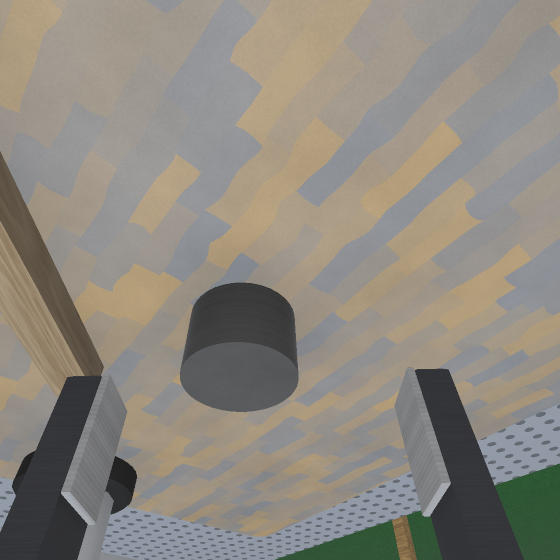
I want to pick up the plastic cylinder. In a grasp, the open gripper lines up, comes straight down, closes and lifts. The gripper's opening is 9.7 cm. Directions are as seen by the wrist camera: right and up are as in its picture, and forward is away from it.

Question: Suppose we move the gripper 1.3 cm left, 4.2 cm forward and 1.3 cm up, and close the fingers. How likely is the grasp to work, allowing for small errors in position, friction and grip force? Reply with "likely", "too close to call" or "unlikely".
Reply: too close to call

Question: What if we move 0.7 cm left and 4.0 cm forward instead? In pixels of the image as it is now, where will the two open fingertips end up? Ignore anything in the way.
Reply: [139, 368] and [358, 363]

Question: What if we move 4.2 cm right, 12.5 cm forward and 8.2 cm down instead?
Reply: [258, 466] and [408, 463]

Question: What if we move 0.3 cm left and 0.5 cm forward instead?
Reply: [116, 388] and [386, 383]
